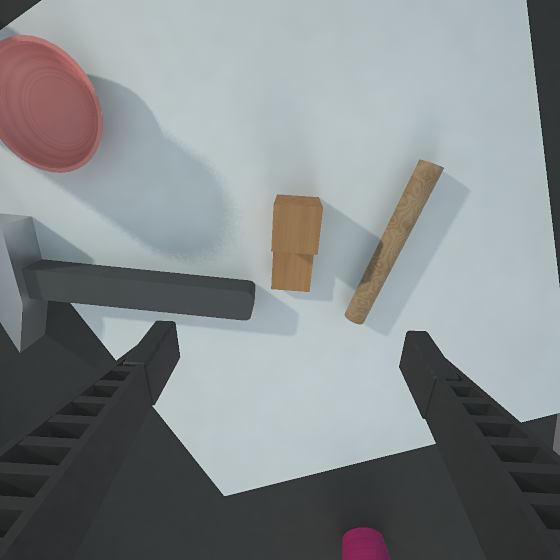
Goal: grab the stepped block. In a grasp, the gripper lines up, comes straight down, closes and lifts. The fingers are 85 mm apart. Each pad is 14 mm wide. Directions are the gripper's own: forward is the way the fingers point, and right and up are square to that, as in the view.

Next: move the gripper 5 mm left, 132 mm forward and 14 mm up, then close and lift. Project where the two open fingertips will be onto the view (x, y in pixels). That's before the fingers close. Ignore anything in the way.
(229, 223) and (342, 226)

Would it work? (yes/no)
yes

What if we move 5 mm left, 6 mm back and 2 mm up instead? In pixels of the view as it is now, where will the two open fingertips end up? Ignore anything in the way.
(159, 344) and (393, 354)

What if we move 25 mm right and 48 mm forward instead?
(258, 289) and (423, 295)
